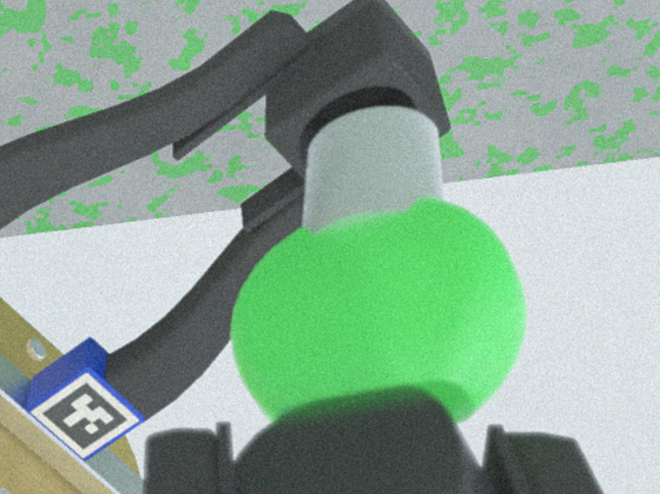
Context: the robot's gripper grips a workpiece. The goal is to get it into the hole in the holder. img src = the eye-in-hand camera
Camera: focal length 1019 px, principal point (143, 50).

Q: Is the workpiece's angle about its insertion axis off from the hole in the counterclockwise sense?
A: No.
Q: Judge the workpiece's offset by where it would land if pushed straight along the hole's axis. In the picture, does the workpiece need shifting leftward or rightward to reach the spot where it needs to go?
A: It needs shifting leftward.
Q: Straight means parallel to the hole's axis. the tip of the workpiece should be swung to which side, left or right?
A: left
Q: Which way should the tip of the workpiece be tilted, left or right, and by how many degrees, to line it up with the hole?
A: Left, 5.1 degrees
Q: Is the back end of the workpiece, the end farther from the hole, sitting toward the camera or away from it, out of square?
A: Away from it
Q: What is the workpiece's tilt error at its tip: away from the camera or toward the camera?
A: The tip is off by 7.0° toward the camera.
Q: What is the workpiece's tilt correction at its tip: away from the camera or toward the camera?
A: The tip needs 7.0° away from the camera.
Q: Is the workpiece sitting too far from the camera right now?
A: No
